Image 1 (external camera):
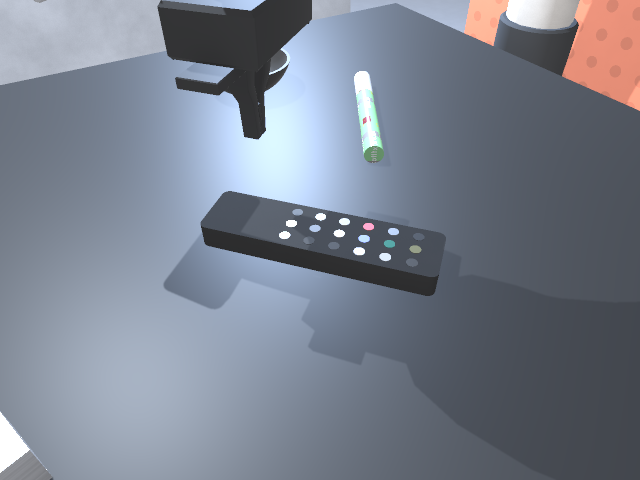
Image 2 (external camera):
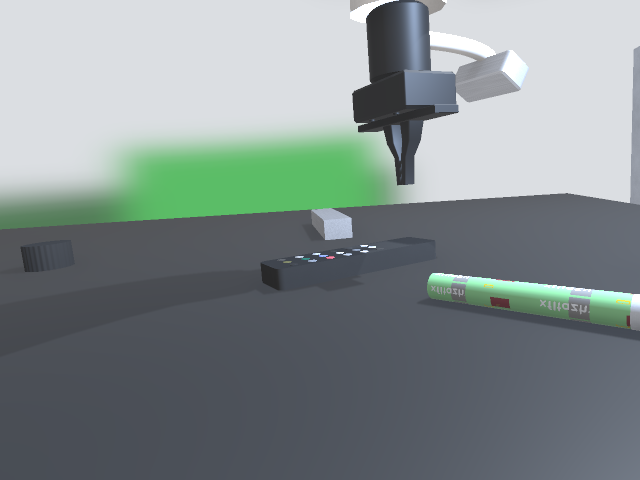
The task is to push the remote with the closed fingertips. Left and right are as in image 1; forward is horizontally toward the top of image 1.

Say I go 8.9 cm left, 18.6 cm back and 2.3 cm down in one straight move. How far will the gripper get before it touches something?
All the way
